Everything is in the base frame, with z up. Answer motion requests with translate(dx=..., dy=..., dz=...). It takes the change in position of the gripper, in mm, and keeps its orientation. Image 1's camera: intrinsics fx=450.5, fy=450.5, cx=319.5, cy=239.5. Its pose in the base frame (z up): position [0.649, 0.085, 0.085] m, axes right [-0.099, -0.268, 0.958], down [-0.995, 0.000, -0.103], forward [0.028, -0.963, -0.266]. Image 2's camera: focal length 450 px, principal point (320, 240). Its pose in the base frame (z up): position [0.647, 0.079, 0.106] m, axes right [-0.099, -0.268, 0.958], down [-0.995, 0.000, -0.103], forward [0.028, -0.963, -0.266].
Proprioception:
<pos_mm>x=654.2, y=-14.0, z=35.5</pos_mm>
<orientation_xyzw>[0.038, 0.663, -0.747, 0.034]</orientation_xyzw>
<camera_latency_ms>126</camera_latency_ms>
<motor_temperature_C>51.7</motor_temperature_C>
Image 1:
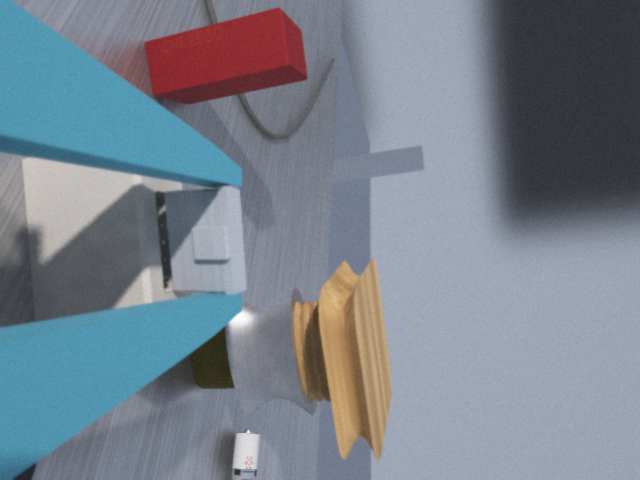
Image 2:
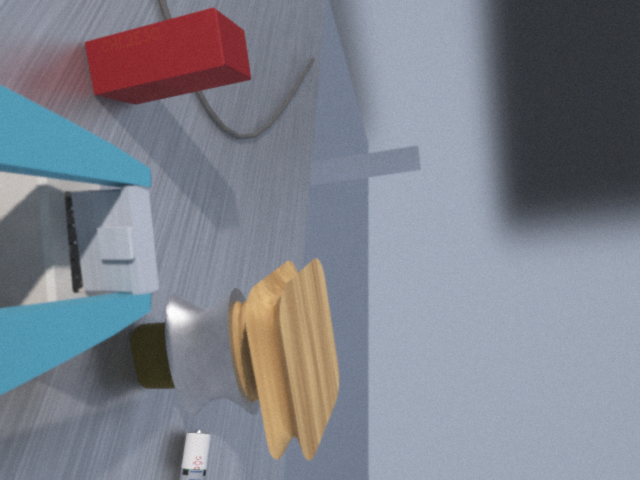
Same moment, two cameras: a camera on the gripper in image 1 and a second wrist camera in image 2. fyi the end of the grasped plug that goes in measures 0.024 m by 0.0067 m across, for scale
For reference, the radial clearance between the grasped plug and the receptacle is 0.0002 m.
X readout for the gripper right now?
654.2
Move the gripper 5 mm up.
translate(dx=0.0, dy=0.0, dz=5.0)
